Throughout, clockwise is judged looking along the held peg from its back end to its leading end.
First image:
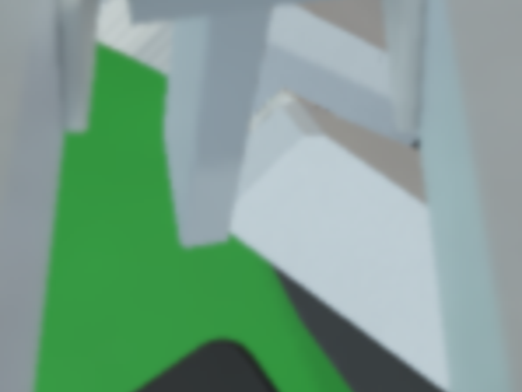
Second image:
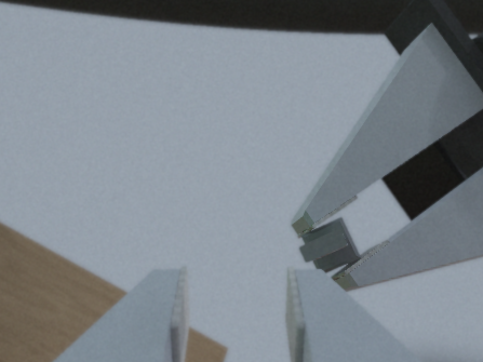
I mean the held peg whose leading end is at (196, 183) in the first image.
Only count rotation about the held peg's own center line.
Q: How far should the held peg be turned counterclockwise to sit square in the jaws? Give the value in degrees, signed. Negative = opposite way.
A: -10

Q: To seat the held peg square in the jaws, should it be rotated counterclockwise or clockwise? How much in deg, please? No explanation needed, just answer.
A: Clockwise, 10°
